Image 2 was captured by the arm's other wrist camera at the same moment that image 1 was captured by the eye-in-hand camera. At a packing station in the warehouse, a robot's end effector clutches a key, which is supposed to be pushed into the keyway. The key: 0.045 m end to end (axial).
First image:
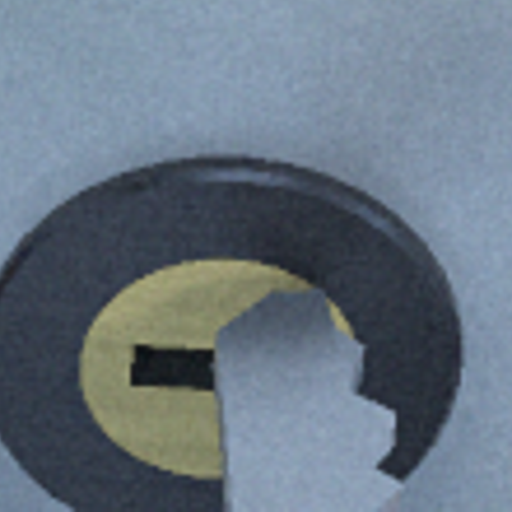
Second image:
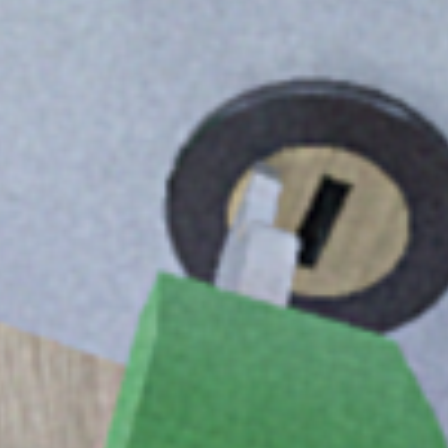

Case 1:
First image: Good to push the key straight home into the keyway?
No. Tilt the key's back end 8° left and 5° to the far side, pivoting on its tip. Shift the key 4 mm left and 6 mm to the far side. Then push it straight in.
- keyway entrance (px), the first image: (220, 370)
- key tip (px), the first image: (295, 307)
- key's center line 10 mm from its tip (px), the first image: (313, 441)
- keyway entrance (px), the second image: (318, 222)
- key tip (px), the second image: (263, 178)
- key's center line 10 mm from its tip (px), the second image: (244, 252)
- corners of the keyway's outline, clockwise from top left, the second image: (322, 172), (354, 183), (314, 271), (282, 260)
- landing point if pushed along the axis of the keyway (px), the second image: (265, 165)
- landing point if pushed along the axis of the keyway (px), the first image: (297, 286)
